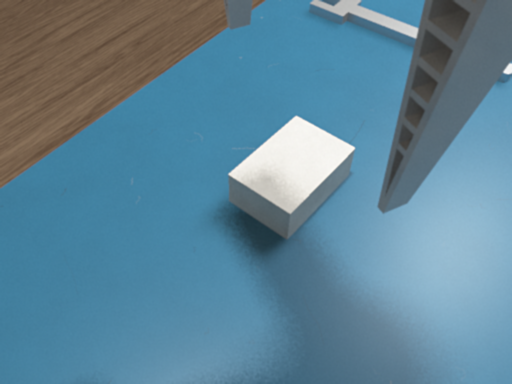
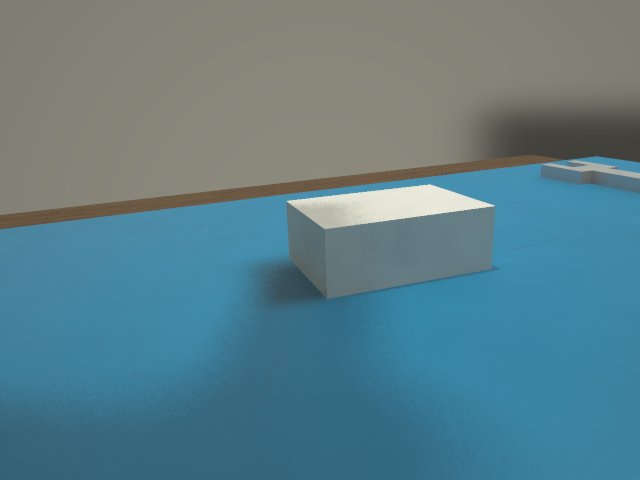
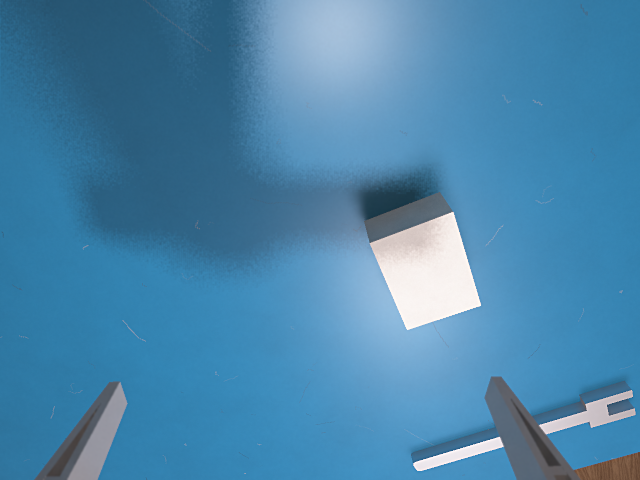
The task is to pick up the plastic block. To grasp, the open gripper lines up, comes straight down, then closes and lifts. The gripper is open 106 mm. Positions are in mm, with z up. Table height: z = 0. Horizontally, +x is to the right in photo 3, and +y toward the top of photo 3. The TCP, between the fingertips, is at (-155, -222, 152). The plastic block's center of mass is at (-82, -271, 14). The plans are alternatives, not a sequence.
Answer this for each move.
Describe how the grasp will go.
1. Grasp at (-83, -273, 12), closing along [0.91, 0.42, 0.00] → It's held firmly, and lifts cleanly.
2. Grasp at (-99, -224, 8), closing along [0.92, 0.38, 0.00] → The fingers miss it, and close on air.
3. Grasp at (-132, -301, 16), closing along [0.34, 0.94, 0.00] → A finger hits the plastic block on the way in.
